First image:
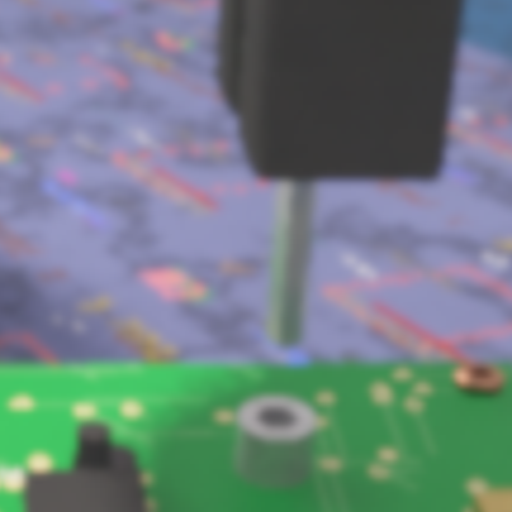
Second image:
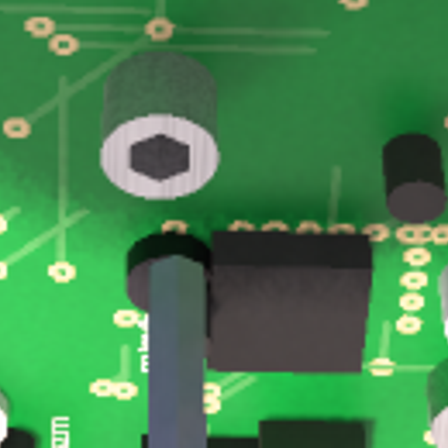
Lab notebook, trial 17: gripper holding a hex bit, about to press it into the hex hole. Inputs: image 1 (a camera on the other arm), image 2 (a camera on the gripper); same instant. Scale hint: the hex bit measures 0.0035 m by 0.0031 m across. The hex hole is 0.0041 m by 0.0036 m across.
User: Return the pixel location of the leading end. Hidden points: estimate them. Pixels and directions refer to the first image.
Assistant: [285, 340]
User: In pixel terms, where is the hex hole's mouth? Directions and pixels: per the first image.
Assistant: [277, 417]
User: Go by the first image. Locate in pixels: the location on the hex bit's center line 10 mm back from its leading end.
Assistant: [293, 236]
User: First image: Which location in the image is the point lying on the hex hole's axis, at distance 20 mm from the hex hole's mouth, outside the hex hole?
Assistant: [293, 213]
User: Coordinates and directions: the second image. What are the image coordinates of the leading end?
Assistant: [176, 272]
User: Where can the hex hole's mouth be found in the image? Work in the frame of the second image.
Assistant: [159, 157]
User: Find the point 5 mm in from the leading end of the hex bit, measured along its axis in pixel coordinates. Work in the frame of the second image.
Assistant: [176, 346]
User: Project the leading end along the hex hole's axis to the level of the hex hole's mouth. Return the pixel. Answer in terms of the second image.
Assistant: [176, 158]
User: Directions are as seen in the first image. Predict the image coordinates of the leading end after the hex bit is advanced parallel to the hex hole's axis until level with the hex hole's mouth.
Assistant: [278, 423]
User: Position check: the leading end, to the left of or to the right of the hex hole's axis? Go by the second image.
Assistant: right
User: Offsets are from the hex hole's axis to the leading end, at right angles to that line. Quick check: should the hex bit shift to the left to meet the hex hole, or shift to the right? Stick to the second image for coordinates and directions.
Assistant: It should shift to the left.
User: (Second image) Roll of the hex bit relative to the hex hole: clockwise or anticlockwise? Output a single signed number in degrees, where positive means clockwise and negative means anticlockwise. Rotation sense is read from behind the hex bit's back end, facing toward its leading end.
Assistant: -1.9
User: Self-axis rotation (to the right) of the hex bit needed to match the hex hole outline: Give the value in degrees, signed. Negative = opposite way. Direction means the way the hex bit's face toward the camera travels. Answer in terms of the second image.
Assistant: 1.9
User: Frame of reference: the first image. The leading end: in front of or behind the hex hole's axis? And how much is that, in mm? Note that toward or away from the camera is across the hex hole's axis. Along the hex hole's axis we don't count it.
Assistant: in front, 1.0 mm
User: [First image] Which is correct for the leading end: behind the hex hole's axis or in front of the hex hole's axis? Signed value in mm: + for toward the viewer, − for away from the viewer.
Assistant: 1.0
